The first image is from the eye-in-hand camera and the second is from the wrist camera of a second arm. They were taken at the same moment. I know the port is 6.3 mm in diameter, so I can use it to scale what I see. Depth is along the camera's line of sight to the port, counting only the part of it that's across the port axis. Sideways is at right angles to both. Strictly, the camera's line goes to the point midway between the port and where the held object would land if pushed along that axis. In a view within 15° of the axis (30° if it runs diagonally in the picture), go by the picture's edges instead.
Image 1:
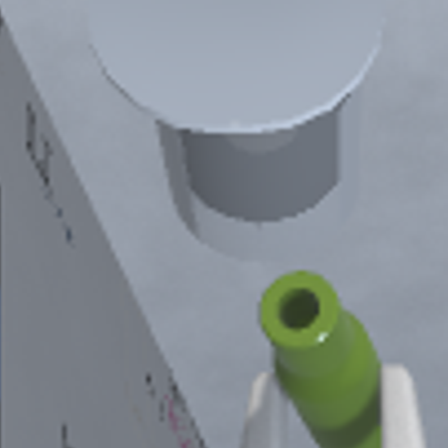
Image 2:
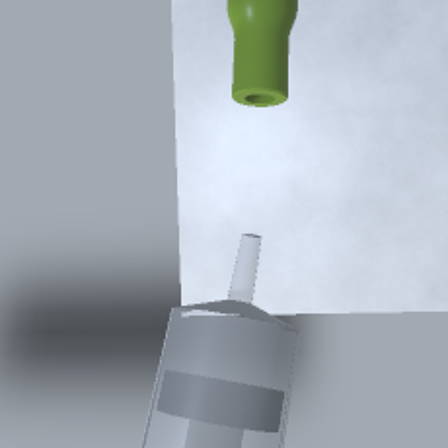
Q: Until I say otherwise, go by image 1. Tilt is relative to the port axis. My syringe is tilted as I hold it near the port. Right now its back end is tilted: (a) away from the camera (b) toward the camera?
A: b
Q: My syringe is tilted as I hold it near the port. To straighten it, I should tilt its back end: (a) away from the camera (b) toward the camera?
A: a
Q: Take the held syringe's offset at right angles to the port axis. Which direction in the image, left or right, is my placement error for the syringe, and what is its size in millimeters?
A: Right, 2.1 mm
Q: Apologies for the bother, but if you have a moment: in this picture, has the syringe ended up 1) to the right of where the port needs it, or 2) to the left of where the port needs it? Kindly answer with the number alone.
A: 1
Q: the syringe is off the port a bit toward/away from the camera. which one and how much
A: away, 2.1 mm
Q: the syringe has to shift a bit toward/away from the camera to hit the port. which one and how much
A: toward, 2.1 mm
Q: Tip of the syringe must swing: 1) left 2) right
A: 2
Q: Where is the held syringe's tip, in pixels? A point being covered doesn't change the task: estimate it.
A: [269, 217]
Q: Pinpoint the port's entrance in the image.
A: [297, 308]
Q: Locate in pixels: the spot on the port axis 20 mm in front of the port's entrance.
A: [270, 255]
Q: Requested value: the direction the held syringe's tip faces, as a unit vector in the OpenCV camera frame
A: [-0.01, 0.51, 0.86]
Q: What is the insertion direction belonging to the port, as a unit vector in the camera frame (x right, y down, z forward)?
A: [0.15, 0.52, 0.84]
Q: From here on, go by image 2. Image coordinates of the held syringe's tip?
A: [252, 235]
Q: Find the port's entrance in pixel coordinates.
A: [259, 98]
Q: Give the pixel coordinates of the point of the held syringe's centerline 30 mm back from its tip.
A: [218, 416]
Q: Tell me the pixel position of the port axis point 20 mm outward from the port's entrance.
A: [257, 200]
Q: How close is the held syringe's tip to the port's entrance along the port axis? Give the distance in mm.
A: 26.0 mm
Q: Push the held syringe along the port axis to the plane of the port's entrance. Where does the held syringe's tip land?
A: [256, 103]
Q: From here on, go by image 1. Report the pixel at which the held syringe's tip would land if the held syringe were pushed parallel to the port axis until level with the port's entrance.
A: [304, 288]
